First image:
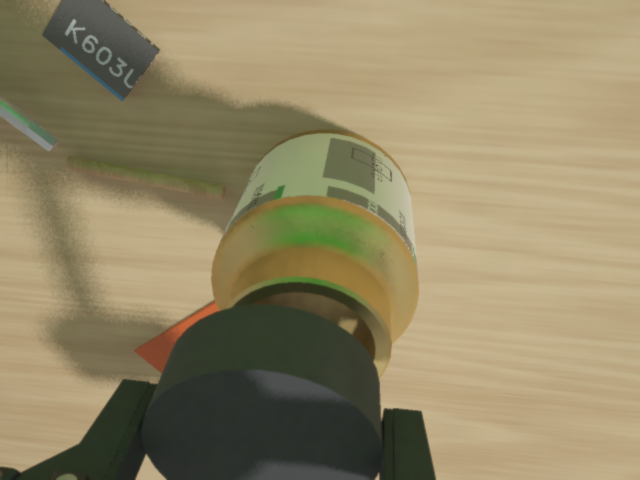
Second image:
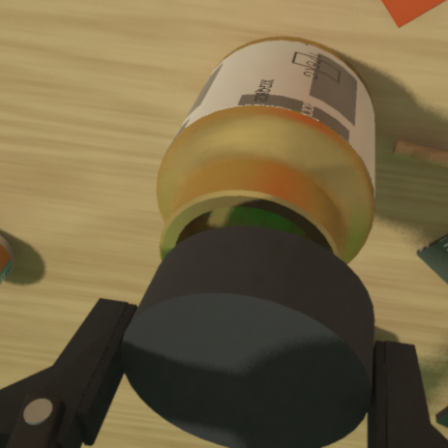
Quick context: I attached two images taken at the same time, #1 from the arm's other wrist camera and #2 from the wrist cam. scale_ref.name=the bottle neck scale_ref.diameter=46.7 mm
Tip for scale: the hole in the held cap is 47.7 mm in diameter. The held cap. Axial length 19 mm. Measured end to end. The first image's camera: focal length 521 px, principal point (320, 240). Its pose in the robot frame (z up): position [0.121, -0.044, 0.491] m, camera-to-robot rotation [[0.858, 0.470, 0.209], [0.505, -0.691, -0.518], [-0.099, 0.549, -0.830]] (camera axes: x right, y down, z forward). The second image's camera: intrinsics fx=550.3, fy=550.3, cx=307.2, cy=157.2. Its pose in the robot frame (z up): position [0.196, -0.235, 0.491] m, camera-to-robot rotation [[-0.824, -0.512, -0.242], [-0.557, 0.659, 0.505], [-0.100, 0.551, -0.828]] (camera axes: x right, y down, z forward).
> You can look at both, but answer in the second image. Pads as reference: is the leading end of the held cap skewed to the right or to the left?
Right

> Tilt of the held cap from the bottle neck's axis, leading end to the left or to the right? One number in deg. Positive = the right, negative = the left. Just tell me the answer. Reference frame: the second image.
2

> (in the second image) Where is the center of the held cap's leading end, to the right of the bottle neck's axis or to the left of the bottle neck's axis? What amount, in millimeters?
Right, 5.8 mm

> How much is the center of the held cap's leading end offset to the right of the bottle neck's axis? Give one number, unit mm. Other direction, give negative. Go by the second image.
5.8
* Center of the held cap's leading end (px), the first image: (273, 384)
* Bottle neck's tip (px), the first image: (303, 348)
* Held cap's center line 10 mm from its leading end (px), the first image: (267, 418)
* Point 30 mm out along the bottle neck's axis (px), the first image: (286, 446)
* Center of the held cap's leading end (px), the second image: (262, 310)
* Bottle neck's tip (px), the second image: (248, 266)
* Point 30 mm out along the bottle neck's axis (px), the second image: (221, 368)
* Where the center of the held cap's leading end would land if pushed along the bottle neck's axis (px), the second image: (271, 269)
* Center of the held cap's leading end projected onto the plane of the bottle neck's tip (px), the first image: (282, 345)
